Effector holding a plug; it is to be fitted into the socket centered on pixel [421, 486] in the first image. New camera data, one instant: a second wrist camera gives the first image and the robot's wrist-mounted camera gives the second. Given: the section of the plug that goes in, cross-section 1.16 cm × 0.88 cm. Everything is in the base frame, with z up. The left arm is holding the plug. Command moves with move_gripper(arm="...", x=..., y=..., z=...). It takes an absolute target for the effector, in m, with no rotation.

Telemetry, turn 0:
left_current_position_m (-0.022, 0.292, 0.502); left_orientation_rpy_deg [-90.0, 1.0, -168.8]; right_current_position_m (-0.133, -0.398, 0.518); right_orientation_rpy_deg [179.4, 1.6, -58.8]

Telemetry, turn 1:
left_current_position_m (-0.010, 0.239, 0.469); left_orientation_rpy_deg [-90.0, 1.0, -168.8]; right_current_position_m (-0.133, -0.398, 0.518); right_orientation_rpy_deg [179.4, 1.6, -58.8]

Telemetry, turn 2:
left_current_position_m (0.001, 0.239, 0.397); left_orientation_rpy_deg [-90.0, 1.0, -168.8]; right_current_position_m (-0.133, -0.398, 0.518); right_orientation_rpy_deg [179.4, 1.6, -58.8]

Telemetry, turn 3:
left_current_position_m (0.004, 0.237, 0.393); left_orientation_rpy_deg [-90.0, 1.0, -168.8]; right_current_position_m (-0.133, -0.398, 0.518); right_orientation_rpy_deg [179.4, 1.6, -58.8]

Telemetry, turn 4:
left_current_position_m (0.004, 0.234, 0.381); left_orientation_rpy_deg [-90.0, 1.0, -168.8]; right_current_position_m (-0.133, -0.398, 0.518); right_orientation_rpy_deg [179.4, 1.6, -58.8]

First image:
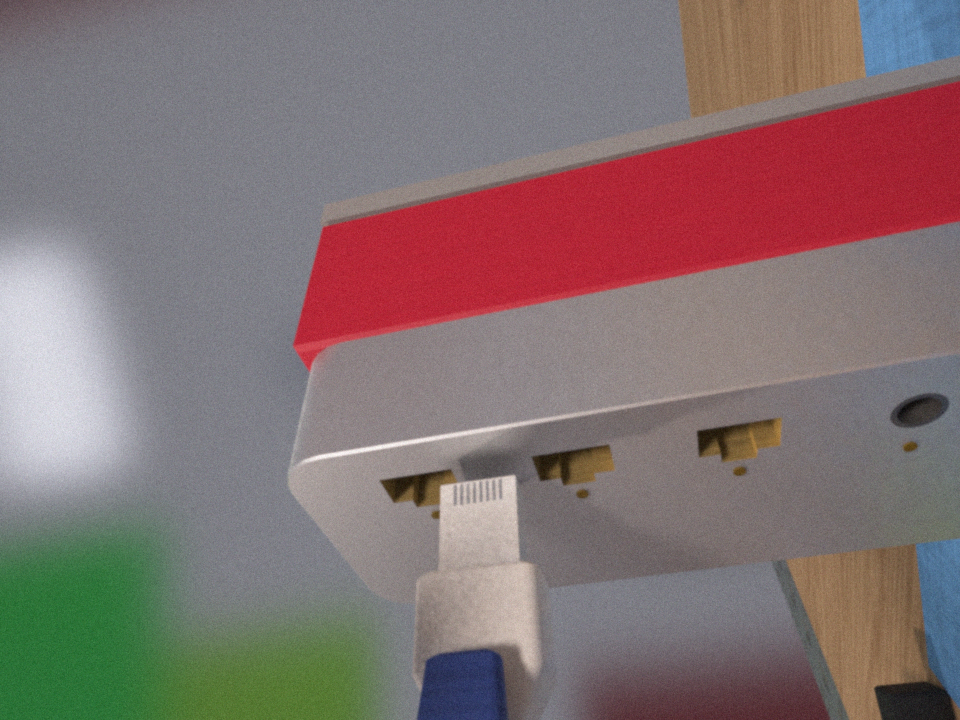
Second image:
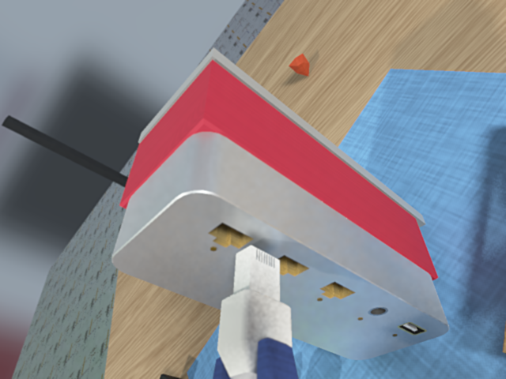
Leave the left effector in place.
move_gripper(arm="left", x=0.004, y=0.234, z=0.381)
